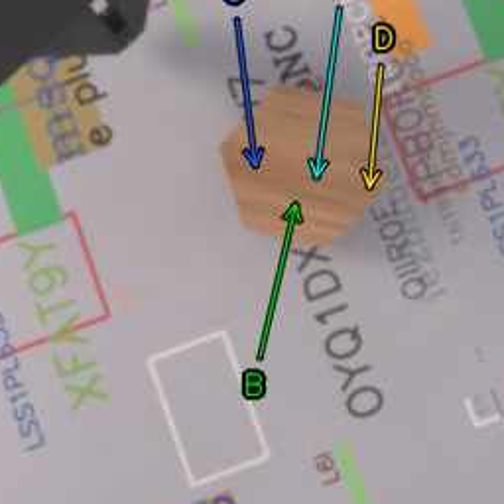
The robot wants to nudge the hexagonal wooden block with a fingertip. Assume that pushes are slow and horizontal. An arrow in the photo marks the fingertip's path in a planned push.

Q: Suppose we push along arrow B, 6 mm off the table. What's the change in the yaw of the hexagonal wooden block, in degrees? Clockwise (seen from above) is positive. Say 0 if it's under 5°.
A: 0

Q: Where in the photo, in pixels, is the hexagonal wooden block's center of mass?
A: [303, 167]

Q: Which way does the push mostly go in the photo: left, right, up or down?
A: up

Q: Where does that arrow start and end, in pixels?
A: From [259, 358] to [295, 204]
